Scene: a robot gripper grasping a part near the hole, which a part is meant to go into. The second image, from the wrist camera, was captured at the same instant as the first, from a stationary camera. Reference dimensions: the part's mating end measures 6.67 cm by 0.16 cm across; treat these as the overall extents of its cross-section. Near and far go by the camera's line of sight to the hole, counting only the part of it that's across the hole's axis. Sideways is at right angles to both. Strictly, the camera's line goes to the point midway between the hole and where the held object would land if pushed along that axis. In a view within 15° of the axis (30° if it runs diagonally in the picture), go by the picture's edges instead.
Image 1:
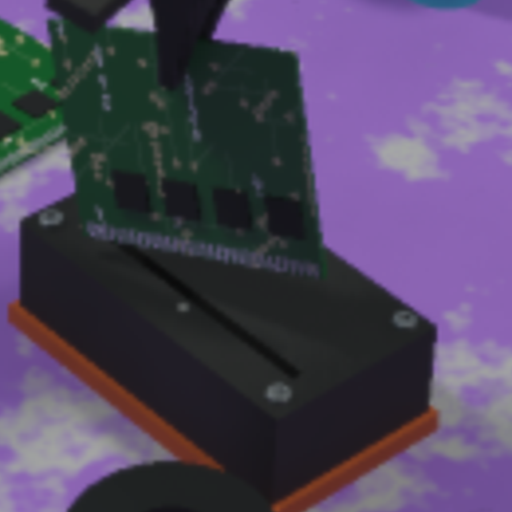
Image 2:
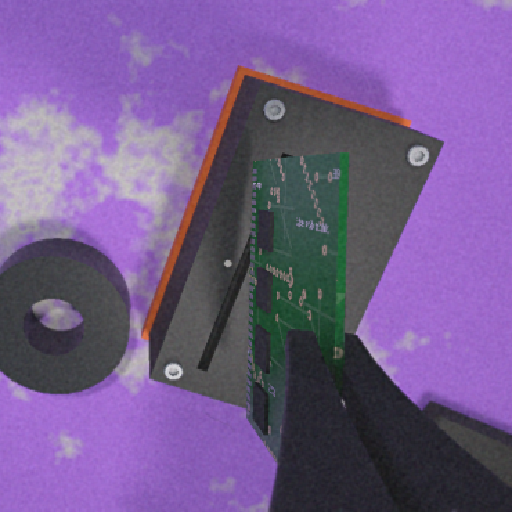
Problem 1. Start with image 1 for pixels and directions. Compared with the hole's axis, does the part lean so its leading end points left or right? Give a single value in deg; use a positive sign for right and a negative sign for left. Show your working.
Leading end at (202, 256)
30 mm back along its center line: (184, 139)
If it were straight, that would be at (206, 151)
The difference has a component of 23.1 px left
At about 4.46 px/mm, that's 23.1 / 4.46 = 5.2 mm
Its rear end leans asin(5.2 / 30) = 10° that way, so its leading end points right
Final answer: 10

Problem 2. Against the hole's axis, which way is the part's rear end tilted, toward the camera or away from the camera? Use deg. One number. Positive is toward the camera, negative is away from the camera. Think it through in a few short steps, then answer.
If it were straight, the part would be seen about 51° from end-on
It's seen about 63° from end-on
Its rear end leans 63 - 51 = 12° away from the camera, so its leading end points toward the camera
Final answer: -12

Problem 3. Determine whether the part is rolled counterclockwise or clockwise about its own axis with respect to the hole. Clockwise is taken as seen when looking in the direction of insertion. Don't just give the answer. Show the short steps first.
Across its leading end, its midline runs from (89, 235) to (321, 278)
Matched to the hole, that would run from (115, 219) to (296, 295)
So it's rolled about 16° counterclockwise
Final answer: Counterclockwise

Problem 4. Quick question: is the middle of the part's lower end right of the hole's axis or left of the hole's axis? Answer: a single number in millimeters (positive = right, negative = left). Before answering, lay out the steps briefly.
Leading end at (202, 256), hole at (198, 300)
Gap along the axis ≈ 13.2 mm
Pushed straight in, it lands at (200, 300)
Its miss has a component of 2.7 px right
Scale that way ≈ 4.31 px/mm
Offset = 2.7 / 4.31 = 0.6 mm
Final answer: 0.6
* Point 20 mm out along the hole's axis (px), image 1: (200, 233)
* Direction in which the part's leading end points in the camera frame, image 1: [0.12, 0.90, 0.41]
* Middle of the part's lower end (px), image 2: (252, 289)
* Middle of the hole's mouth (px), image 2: (242, 267)
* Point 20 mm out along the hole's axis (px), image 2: (255, 298)
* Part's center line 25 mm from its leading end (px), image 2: (282, 309)
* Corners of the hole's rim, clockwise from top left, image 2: (282, 152), (294, 156), (206, 372), (196, 368)
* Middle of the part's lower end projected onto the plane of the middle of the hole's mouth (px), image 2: (244, 269)
